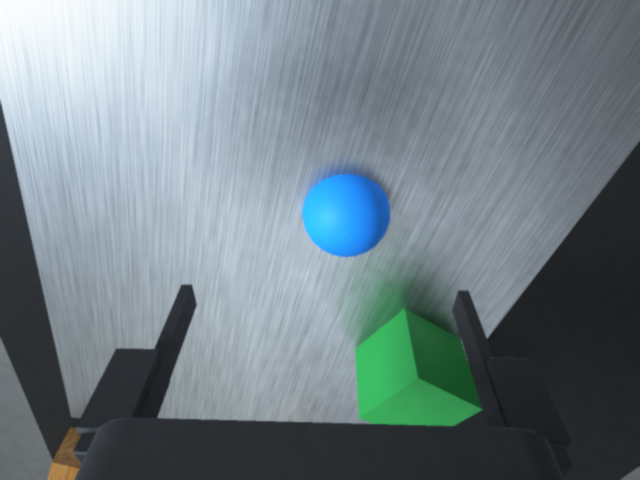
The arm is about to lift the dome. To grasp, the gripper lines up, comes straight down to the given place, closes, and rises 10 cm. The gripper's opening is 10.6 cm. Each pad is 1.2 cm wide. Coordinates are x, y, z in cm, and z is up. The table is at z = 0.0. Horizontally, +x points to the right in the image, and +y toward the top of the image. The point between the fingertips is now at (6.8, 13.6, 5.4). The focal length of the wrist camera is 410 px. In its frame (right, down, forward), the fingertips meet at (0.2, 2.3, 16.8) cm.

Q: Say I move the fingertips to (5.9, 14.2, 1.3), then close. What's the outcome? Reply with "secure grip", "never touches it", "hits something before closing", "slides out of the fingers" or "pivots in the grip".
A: slides out of the fingers

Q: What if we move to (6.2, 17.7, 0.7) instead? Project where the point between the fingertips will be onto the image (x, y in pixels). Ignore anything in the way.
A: (313, 153)

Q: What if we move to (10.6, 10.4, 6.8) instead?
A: (412, 374)

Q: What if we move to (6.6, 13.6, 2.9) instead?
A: (320, 257)

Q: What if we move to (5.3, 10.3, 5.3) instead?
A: (291, 345)

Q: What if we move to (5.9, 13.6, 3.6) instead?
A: (304, 266)

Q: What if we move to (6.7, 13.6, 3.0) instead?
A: (323, 258)

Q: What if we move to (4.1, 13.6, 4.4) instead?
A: (260, 278)

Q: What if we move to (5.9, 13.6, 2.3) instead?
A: (306, 250)
